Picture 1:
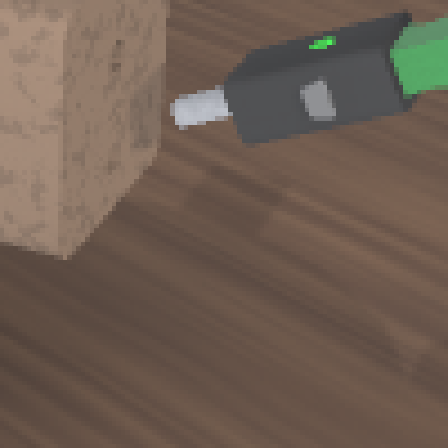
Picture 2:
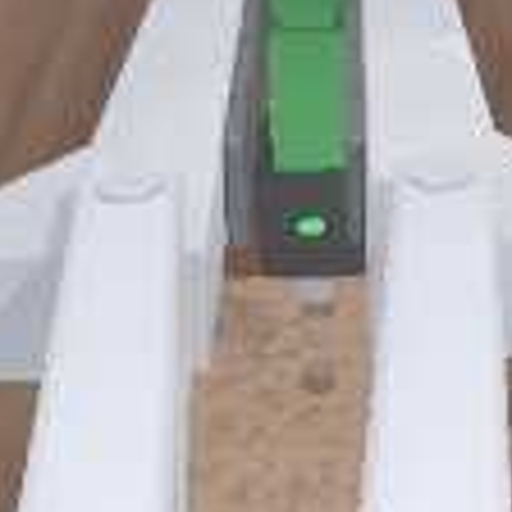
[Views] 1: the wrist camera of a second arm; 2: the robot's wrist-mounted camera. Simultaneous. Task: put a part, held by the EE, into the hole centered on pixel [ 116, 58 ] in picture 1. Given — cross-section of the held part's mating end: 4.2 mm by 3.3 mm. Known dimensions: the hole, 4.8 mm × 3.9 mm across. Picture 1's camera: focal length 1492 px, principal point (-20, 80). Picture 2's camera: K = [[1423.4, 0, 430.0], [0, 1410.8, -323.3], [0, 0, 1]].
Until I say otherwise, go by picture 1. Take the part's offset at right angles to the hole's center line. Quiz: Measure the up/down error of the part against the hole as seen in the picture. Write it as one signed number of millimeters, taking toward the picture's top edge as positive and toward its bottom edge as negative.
-5.2 mm
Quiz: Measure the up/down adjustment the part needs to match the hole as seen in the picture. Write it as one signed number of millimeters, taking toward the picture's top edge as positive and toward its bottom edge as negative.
+5.2 mm
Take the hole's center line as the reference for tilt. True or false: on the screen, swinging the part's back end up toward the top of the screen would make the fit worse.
True
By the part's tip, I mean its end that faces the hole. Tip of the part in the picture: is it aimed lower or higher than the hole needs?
lower
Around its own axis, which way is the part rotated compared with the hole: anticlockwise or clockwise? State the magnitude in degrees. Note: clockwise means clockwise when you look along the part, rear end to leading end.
Hard to tell from this view: probably between 19.0° clockwise and 14.0° anticlockwise. I'd look again from closer, or from another side.
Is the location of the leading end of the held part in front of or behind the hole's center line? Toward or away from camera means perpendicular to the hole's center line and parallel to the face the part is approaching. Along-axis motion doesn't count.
behind
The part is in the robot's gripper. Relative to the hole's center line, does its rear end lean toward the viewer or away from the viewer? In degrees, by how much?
12.9° toward
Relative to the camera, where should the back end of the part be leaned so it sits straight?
Away from the camera
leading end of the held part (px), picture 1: (180, 114)
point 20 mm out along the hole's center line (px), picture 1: (273, 89)
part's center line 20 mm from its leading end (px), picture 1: (330, 78)
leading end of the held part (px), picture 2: (315, 288)
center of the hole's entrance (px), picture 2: (316, 381)
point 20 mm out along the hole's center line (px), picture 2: (312, 233)
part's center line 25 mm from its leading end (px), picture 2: (311, 170)
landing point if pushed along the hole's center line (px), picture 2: (316, 349)
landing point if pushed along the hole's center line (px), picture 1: (115, 100)
